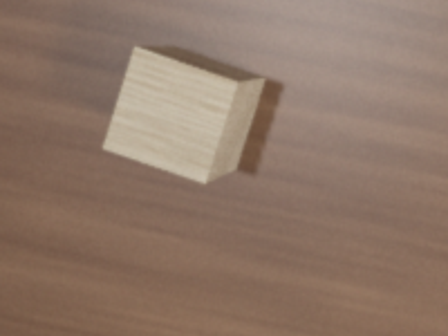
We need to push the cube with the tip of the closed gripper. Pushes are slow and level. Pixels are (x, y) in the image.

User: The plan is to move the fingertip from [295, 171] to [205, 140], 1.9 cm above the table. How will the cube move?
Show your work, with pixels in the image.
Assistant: In the image, it goes mostly left.
The center of mass is at [188, 111]. Projected to the push's height, it's at [184, 112].
The push's line passes below the center of mass.
Pushing left, below the center of mass, turns it clockwise.
Answer: It slides, and turns clockwise by about 20° (seen from above).
